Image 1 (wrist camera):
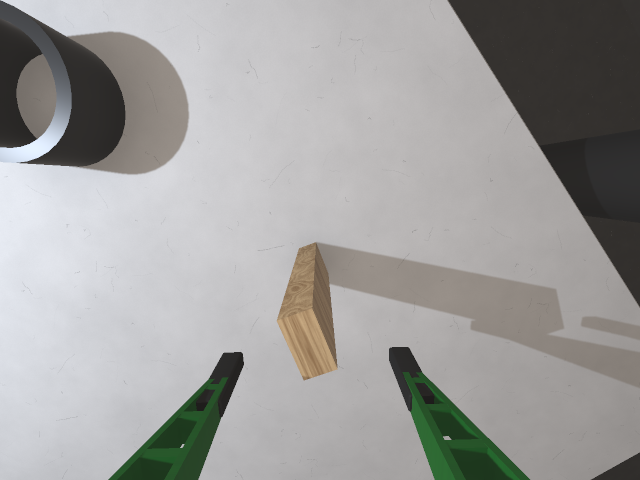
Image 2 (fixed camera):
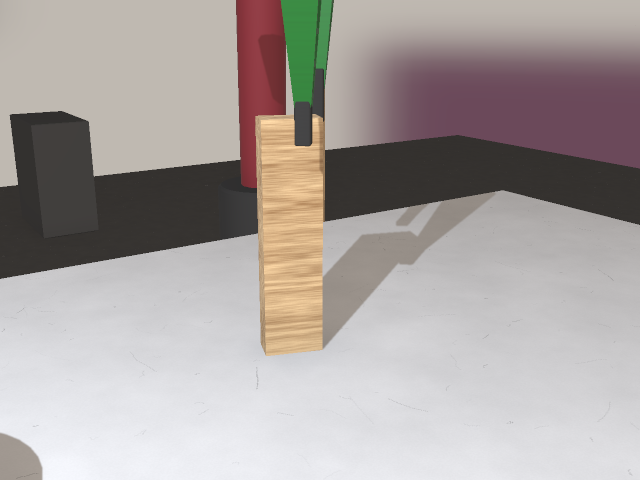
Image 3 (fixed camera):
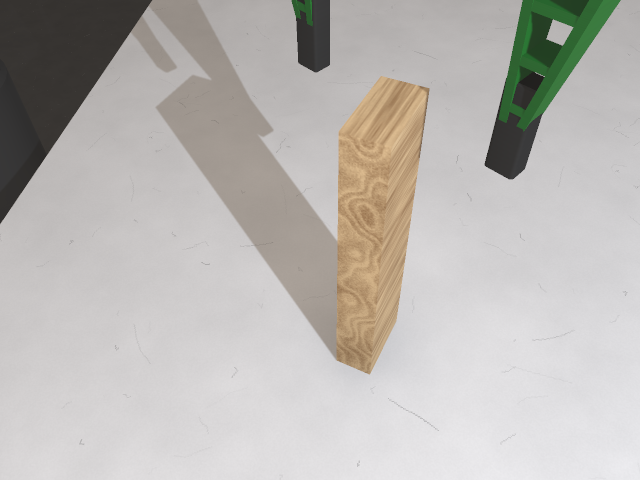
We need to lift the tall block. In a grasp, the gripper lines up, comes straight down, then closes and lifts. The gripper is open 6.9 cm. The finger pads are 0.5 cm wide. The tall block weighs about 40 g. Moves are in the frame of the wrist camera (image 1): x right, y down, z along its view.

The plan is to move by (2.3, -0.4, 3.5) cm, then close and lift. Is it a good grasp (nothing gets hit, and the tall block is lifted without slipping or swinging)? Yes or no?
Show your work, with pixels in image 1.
Open fingertips: (297, 326) and (411, 323)
Their height above the table: 8.5 cm
Way in: clear.
The fingers overlap it by 4.3 cm from their tips.
They only catch its edge, so the first finger pushes it aside.
Answer: No

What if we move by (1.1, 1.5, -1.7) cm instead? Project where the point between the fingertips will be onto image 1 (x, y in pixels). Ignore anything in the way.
(341, 410)

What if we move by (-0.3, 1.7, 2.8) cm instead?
(310, 365)
